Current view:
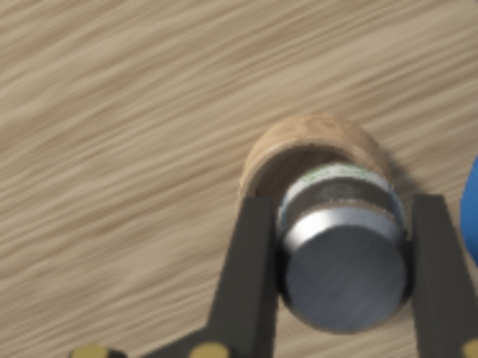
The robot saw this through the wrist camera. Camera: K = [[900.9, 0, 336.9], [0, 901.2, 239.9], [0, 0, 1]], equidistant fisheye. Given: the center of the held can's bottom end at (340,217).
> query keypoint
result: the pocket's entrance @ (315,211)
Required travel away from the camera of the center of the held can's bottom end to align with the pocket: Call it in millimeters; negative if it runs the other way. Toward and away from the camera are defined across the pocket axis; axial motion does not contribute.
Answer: 5
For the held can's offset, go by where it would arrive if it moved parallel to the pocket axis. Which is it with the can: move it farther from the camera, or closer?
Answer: Move it farther from the camera, 5 mm.
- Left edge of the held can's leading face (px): (289,216)
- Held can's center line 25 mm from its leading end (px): (346,278)
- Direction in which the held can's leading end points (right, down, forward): [-0.03, -0.41, 0.91]
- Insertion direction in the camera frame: [0.00, -0.44, 0.90]
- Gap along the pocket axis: 14 mm
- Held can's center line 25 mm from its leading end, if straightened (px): (341,282)
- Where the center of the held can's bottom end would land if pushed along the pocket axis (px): (340,187)
